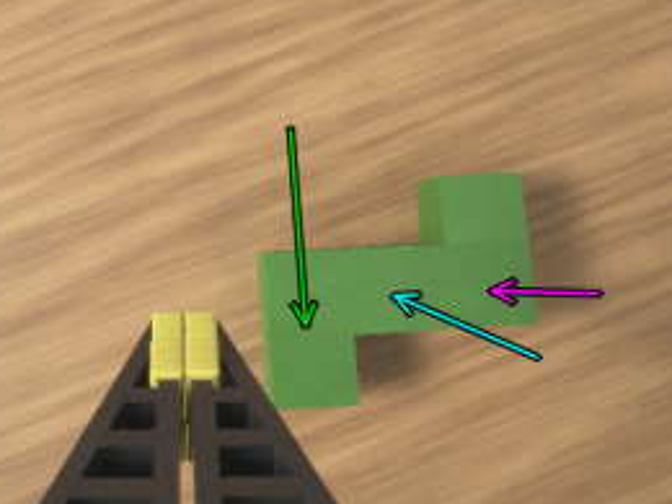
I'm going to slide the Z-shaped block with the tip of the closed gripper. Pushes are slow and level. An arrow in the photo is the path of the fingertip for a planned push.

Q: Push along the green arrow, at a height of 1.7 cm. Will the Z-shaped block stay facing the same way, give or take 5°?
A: No.
